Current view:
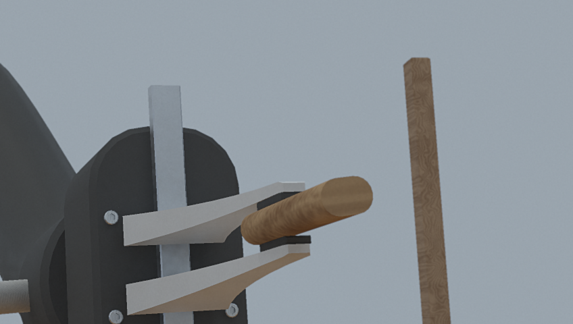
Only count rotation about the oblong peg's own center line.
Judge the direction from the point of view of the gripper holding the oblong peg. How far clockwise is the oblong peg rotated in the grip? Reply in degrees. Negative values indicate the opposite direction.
5.4
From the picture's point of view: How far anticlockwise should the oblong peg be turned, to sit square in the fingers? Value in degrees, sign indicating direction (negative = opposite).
-5.4
